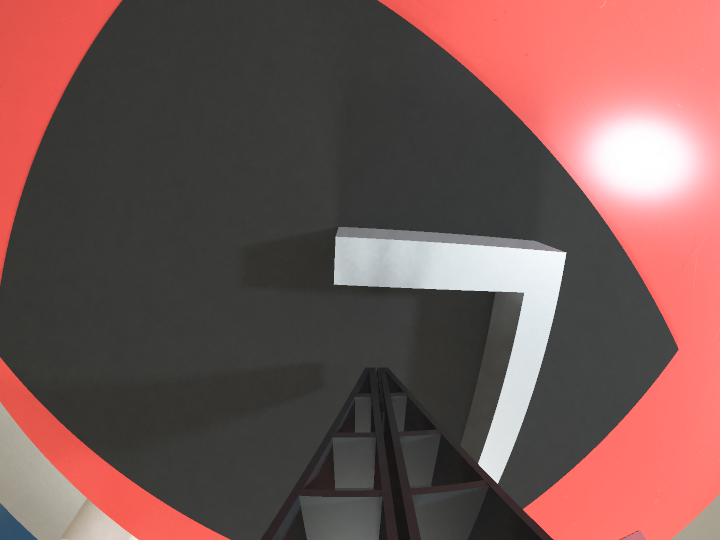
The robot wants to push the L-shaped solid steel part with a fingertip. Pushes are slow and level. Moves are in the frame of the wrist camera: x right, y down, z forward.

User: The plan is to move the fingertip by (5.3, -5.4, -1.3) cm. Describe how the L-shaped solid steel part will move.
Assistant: It slides, and turns clockwise by about 15° (seen from above).

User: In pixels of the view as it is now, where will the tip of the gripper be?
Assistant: (512, 250)

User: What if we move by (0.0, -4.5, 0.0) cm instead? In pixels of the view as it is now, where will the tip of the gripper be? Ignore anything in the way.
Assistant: (376, 273)

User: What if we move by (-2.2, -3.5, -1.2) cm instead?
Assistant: (318, 302)
